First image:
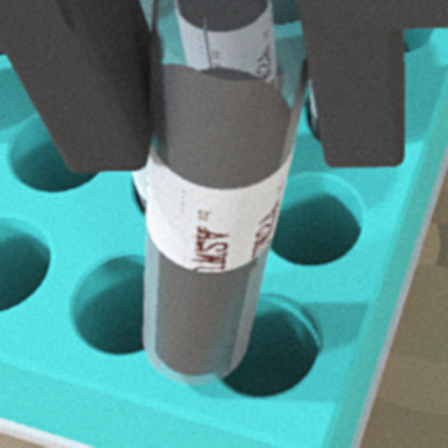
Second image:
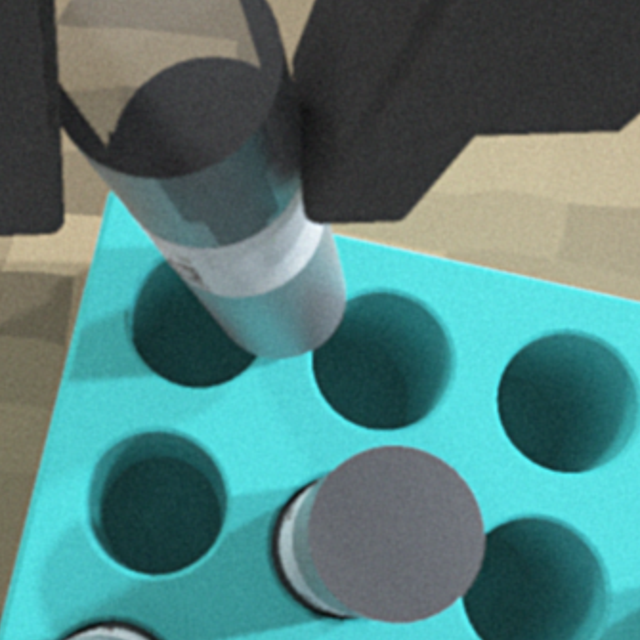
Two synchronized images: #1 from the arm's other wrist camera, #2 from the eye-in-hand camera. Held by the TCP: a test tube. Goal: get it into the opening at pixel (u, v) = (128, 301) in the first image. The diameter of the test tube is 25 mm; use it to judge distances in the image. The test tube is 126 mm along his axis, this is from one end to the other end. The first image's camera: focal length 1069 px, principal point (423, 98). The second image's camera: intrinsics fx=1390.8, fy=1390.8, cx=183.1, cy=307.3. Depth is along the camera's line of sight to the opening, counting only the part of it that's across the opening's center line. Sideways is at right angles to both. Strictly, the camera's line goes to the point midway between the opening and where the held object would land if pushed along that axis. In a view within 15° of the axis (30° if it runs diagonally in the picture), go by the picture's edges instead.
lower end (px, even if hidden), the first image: (196, 336)
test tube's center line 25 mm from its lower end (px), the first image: (201, 293)
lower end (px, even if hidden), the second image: (280, 295)
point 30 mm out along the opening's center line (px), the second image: (405, 333)
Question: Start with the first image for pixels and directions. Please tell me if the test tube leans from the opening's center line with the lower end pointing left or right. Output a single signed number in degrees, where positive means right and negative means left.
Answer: -8.4
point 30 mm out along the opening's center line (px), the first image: (106, 247)
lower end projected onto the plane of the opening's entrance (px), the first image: (200, 349)
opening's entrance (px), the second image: (382, 360)
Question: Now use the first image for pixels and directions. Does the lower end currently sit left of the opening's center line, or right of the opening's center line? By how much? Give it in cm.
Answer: 1.3 cm right
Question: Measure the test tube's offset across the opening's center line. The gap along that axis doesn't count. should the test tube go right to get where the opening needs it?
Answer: no
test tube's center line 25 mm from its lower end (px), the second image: (266, 267)
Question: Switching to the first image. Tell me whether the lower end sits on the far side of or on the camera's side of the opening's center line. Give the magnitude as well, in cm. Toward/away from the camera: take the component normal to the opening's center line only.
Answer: 1.9 cm to the camera's side
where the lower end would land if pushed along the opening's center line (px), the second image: (278, 303)
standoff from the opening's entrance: 0.8 cm
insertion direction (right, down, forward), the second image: [0.01, 0.20, 0.98]
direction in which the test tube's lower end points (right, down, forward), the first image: [-0.22, 0.56, 0.80]
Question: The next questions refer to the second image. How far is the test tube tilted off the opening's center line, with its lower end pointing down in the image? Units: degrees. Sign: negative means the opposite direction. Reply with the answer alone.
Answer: -0.6
